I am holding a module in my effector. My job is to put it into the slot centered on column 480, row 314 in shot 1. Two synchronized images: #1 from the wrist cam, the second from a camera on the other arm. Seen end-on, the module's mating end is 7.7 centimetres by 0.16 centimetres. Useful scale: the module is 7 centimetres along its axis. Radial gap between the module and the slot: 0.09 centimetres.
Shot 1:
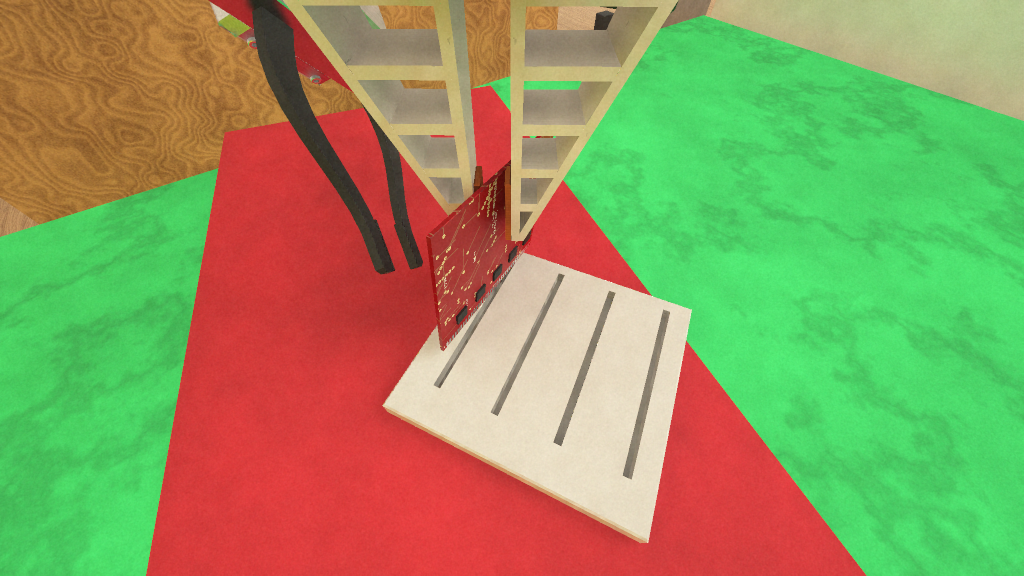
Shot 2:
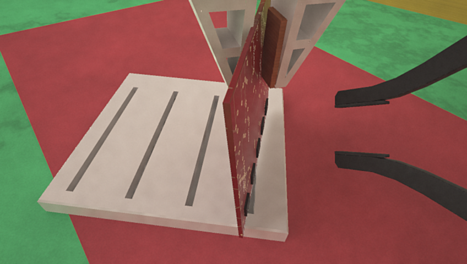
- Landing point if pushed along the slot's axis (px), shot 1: (490,294)
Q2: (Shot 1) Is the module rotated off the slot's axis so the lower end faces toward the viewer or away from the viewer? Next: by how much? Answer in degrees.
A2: Away, 1 degree
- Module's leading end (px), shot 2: (256,160)
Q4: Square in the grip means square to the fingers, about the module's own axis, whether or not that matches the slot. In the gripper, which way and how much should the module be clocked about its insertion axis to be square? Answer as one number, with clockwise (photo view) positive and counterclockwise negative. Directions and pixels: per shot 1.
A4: -30°
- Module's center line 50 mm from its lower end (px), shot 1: (498,214)
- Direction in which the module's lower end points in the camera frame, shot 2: [0.06, 0.68, 0.73]
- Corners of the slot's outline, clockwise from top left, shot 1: (512,257), (517,258), (440,388), (433,385)
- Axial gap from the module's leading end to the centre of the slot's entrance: 0.28 cm
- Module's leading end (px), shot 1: (490,291)
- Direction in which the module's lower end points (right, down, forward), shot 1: [-0.11, 0.58, 0.81]
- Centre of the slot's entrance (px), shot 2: (255,145)
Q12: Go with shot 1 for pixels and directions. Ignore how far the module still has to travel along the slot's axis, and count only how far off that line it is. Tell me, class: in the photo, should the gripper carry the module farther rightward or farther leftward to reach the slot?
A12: It should carry it farther leftward.
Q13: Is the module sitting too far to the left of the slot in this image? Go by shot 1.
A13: No
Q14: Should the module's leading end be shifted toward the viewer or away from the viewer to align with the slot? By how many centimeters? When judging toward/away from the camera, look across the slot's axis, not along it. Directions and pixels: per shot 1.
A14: Toward, 1.10 cm
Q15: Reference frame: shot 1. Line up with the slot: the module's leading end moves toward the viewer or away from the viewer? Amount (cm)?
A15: Toward, 1.10 cm
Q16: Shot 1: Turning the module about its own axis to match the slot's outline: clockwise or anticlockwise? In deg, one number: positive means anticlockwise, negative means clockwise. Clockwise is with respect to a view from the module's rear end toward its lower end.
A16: 6
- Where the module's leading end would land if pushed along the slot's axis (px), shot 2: (255,163)
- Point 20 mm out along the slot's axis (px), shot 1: (477,289)
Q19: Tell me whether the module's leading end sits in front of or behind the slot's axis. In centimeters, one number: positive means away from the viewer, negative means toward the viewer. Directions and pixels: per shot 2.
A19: -1.23
